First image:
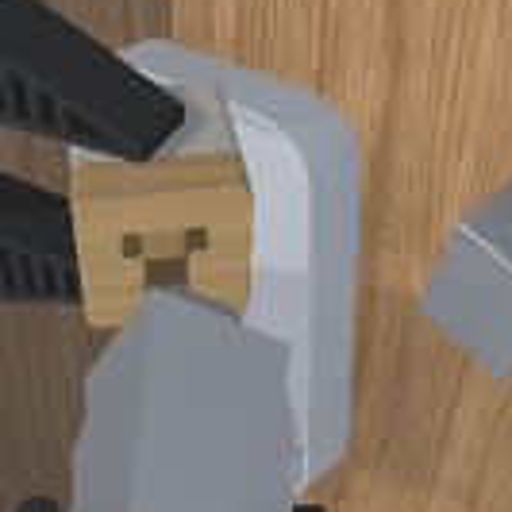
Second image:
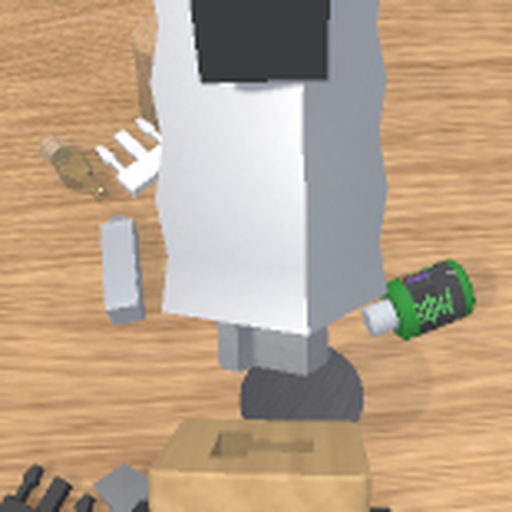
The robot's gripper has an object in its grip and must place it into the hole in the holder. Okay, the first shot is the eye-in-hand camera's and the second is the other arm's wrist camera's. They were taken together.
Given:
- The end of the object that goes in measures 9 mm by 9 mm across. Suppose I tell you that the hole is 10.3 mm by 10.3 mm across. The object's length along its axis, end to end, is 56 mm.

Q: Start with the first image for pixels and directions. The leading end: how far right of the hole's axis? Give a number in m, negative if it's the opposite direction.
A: 0.0015
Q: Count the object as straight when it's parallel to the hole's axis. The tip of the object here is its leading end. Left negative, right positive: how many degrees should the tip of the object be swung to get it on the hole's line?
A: -9°
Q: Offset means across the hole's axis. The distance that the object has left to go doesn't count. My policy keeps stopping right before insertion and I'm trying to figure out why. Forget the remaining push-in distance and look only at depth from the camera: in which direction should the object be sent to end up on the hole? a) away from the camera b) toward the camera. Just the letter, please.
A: b
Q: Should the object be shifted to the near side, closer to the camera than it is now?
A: Yes
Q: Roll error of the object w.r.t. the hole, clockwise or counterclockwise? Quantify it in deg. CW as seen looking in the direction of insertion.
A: Clockwise, 30°
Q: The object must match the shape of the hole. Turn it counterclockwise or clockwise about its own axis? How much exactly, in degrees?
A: Counterclockwise, 30°
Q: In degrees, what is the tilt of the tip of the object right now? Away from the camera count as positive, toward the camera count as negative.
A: +2°
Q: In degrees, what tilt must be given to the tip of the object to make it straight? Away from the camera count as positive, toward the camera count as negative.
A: -2°
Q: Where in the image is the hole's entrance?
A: (166, 263)
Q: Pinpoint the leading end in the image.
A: (188, 319)
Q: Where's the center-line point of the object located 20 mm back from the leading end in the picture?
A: (179, 463)
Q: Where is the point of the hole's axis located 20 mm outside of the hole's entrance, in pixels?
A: (186, 392)
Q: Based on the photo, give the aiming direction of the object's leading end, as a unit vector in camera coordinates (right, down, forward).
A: [0.05, -0.65, 0.75]
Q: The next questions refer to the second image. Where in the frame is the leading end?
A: (280, 363)
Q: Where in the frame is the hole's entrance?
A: (264, 443)
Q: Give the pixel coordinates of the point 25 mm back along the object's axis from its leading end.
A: (273, 117)
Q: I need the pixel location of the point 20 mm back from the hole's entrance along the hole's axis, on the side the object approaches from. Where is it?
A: (265, 249)
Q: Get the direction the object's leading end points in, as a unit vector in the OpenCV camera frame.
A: [0.03, 0.97, 0.23]
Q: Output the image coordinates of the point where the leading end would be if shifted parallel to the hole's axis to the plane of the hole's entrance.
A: (279, 439)
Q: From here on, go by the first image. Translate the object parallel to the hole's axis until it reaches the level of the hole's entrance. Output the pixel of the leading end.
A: (179, 270)
